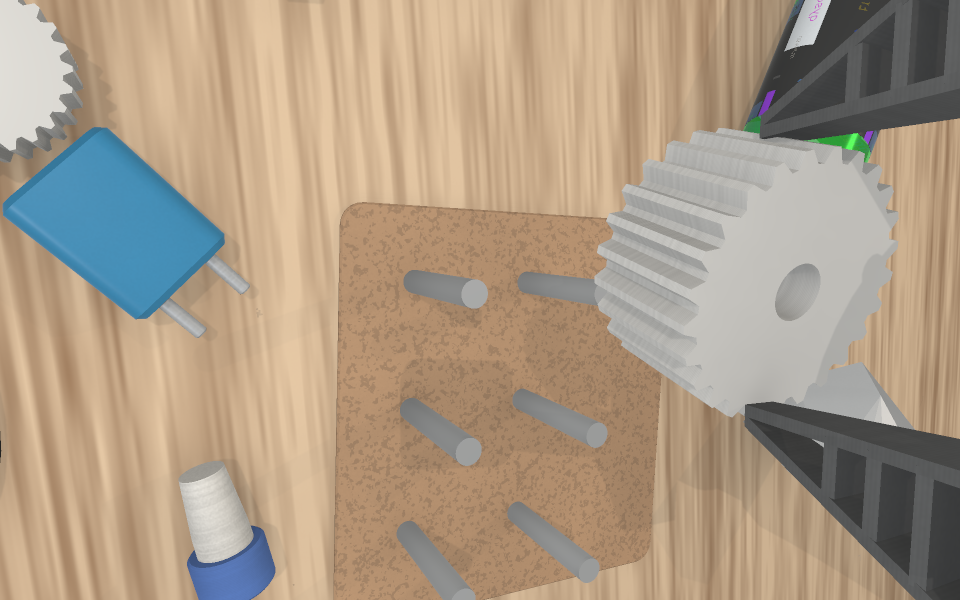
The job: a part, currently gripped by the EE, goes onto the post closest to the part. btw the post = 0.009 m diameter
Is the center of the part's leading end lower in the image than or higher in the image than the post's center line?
higher
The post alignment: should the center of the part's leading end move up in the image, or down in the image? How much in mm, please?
16 mm down
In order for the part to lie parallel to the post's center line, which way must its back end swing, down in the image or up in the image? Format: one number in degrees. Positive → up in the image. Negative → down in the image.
15
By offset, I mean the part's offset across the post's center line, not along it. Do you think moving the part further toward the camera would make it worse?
No
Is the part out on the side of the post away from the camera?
Yes
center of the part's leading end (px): (695, 251)
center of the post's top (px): (474, 294)
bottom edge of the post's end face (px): (473, 308)
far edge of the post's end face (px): (487, 295)
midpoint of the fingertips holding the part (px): (766, 273)
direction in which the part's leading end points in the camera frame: [-0.41, -0.35, 0.84]
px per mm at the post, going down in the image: 3.3
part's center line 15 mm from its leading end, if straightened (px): (764, 254)
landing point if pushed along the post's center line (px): (489, 243)
